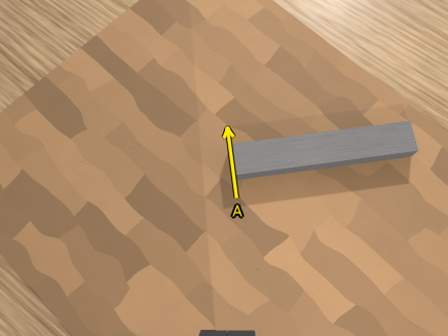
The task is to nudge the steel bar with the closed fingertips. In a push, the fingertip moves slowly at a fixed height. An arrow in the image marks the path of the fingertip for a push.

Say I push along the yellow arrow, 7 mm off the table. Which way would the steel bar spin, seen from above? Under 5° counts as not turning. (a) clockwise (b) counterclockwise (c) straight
a
